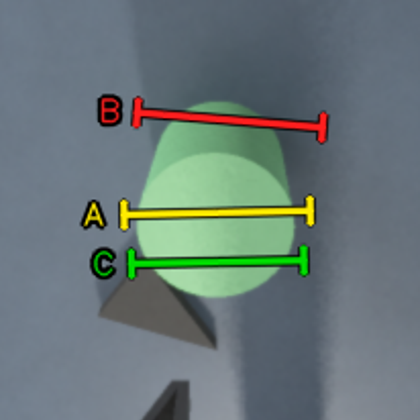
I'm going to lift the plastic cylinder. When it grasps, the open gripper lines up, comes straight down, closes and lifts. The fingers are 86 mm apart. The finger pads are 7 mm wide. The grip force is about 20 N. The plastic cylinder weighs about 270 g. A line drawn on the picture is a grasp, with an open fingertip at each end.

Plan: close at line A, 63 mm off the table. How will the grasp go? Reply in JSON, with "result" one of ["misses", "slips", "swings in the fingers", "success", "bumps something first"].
{"result": "success"}
